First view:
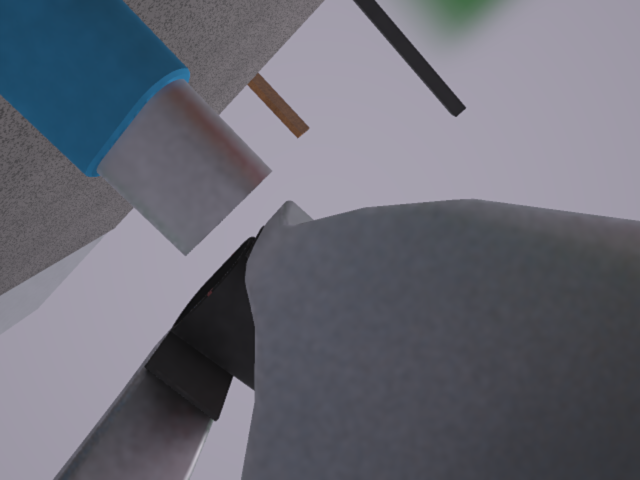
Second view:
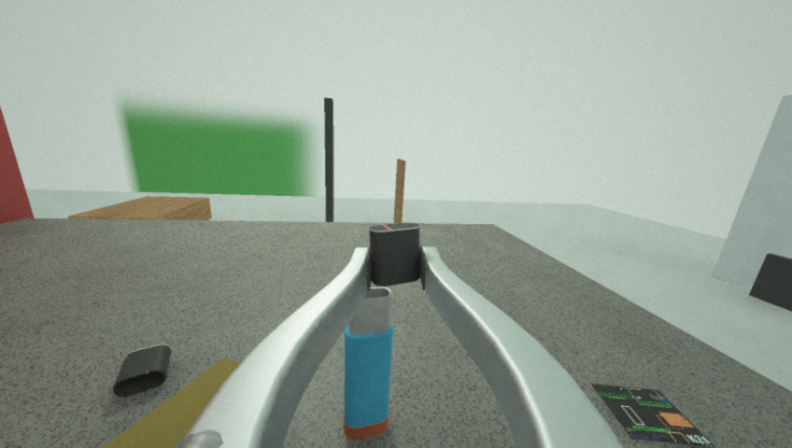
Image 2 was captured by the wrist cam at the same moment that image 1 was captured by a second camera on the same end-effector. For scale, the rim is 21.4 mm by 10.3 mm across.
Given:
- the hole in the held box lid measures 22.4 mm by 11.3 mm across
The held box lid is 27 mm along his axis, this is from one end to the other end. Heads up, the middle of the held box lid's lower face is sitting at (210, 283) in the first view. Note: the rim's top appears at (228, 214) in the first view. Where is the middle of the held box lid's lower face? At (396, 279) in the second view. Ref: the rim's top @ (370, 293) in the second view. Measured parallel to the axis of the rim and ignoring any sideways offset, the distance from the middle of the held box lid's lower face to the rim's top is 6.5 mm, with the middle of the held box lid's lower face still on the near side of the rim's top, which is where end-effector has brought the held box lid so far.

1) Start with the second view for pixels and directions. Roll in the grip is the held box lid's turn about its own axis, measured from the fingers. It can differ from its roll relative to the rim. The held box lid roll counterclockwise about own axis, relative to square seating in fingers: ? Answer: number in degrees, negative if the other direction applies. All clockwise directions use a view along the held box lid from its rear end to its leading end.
18
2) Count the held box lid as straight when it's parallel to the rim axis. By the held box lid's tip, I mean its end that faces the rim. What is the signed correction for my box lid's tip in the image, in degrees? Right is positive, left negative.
-5°
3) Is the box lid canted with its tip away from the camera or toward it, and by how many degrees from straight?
Tip toward the camera, 4°
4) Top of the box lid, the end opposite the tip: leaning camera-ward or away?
Away
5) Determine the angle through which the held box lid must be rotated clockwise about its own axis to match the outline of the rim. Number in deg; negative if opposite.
3
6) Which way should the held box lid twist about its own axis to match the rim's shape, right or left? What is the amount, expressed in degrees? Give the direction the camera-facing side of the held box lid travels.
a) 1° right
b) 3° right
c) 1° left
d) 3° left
d
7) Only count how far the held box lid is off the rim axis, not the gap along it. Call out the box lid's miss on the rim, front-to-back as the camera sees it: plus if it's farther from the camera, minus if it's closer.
+3 mm
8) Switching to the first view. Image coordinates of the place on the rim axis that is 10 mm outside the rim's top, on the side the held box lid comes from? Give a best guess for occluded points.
(270, 256)
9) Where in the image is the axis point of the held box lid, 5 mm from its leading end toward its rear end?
(232, 300)
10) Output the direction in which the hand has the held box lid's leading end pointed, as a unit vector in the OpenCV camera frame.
[-0.75, -0.63, -0.22]
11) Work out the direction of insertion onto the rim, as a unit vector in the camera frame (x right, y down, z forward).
[-0.69, -0.71, -0.16]
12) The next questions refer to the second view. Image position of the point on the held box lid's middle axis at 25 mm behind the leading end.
(394, 230)
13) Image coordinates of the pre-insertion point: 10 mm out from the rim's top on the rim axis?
(371, 274)
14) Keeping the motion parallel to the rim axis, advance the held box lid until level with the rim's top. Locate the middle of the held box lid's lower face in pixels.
(395, 291)
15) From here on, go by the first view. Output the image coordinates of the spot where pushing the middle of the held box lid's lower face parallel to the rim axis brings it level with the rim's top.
(183, 258)
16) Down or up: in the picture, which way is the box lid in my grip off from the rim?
down
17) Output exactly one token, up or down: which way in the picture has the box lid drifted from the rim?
down
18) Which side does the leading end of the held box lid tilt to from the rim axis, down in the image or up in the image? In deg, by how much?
Down, 6°
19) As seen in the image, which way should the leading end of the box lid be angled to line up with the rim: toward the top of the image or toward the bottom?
top
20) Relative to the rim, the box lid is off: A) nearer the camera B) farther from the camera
B
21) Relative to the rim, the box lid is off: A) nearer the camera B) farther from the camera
B
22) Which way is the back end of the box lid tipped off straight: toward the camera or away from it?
The back end is tipped away from the camera.
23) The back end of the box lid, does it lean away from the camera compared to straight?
Yes
